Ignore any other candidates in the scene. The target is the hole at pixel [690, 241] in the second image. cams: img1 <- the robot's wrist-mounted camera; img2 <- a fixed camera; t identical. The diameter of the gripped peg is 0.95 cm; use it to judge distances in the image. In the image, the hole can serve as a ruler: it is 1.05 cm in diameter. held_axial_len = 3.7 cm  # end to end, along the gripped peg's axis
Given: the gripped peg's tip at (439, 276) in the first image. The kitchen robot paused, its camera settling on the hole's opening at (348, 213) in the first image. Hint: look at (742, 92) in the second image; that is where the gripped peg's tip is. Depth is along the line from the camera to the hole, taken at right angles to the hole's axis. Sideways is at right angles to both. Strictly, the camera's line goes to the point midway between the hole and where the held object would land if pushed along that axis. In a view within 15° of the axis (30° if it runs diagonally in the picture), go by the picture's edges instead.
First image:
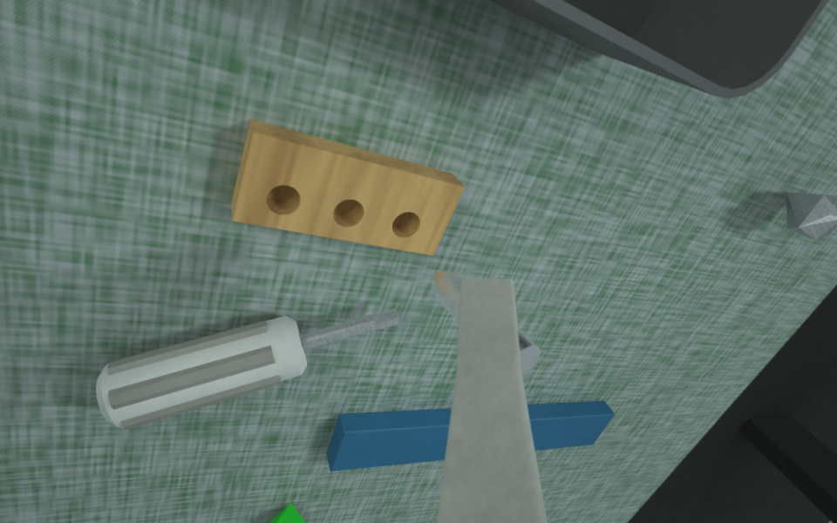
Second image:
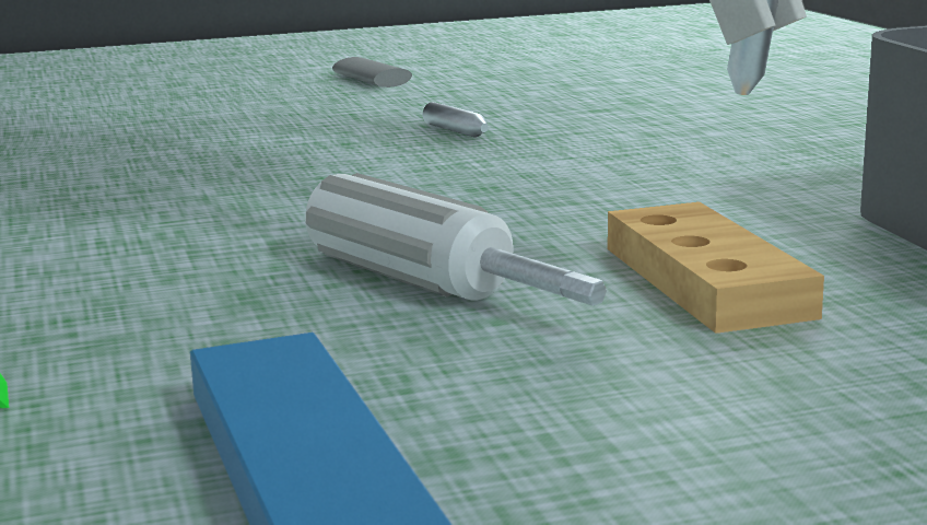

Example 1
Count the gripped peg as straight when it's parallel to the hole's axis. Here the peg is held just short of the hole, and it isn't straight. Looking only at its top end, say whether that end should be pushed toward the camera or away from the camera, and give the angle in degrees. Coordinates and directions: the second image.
Away from the camera, 7°
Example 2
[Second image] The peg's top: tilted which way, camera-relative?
Toward the camera.
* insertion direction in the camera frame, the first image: [-0.33, -0.55, 0.77]
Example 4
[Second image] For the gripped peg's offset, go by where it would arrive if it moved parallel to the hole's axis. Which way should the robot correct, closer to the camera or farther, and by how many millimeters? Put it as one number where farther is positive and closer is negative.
+10 mm
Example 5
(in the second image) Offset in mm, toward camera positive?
10 mm
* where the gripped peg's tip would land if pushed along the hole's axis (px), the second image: (735, 254)
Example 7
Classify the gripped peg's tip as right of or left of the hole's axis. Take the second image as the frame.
right
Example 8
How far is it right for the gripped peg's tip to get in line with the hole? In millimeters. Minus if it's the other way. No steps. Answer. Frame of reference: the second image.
-12
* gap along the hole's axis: 43 mm
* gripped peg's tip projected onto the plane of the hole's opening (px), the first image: (394, 205)
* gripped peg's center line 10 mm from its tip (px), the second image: (748, 55)
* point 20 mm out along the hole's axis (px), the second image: (692, 170)
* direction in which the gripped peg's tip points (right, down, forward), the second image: [-0.08, 0.89, 0.44]
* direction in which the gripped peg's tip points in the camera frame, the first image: [-0.49, -0.52, 0.70]
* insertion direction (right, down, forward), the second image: [0.03, 0.95, 0.31]
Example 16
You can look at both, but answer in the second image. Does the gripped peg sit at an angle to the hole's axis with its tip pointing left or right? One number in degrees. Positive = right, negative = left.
-7
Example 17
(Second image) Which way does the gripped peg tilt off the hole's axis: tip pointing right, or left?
left
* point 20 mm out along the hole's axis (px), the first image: (363, 244)
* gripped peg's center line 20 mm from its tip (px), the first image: (480, 318)
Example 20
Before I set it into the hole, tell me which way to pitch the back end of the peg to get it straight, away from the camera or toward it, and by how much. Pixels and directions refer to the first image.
Toward the camera by 4°
